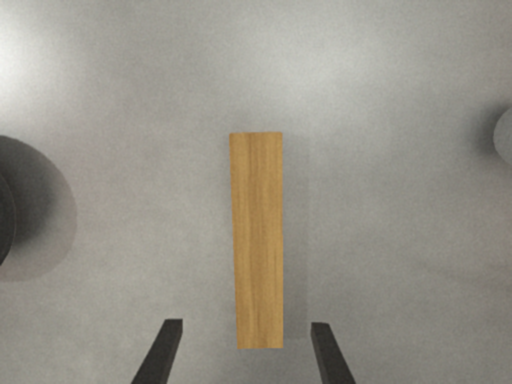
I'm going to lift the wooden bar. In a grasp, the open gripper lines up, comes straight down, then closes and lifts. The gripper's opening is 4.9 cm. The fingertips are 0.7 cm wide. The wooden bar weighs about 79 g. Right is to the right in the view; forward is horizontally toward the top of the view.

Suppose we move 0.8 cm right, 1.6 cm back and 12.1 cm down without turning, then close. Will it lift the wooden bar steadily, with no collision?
No

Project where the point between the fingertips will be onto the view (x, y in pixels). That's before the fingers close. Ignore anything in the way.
(260, 245)

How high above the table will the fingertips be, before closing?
2.4 cm

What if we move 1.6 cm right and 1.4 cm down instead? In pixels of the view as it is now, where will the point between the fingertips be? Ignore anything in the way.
(285, 305)

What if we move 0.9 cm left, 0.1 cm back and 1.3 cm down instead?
(225, 310)
